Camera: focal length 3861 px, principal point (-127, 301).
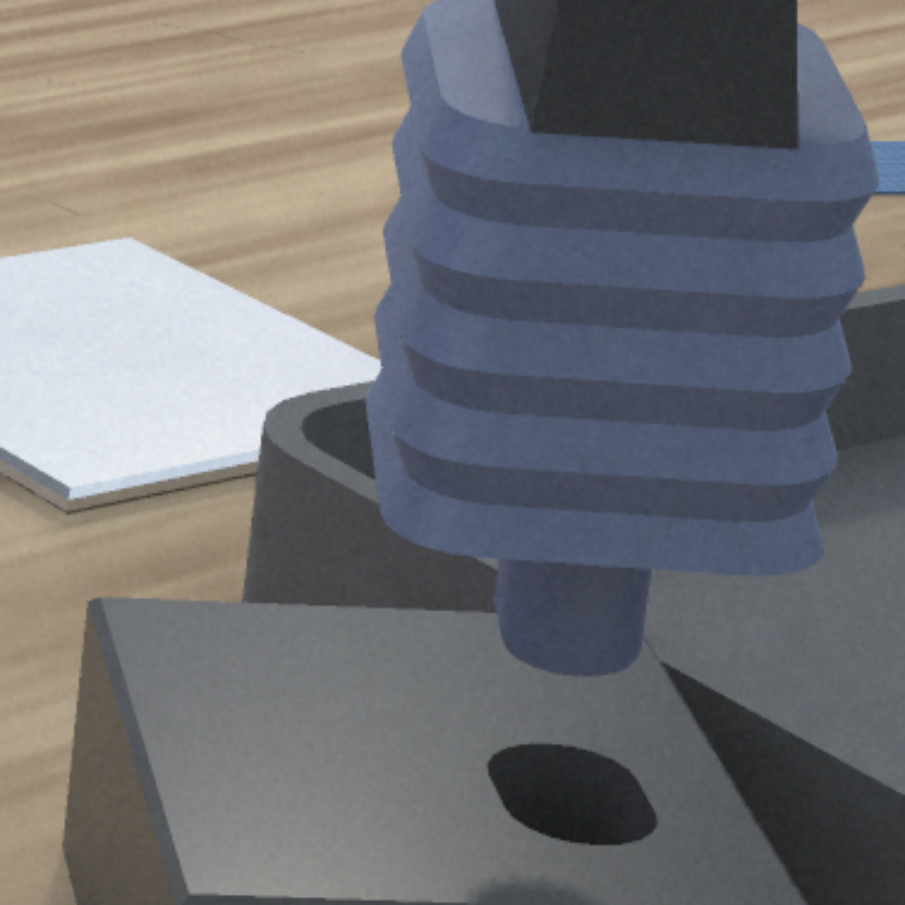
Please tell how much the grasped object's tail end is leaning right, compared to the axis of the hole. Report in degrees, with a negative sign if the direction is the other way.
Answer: -1.1
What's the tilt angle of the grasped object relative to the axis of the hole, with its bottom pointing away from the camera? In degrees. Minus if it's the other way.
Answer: 2.6
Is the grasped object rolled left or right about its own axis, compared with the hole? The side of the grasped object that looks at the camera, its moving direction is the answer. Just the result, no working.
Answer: Left
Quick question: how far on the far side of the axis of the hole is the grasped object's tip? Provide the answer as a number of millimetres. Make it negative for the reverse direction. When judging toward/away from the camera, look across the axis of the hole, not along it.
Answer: -1.7
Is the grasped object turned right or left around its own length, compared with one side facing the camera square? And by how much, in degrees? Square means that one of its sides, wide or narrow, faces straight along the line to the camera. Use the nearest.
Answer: Right, 8.8 deg
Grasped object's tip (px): (566, 630)
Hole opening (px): (571, 793)
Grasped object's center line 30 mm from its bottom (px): (635, 81)
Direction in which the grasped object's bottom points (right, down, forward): [-0.05, 0.93, 0.37]
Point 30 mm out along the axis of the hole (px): (652, 258)
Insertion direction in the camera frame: [-0.07, 0.94, 0.34]
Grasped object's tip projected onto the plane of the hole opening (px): (540, 802)
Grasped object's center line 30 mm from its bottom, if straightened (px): (648, 74)
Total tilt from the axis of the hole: 2.8 deg
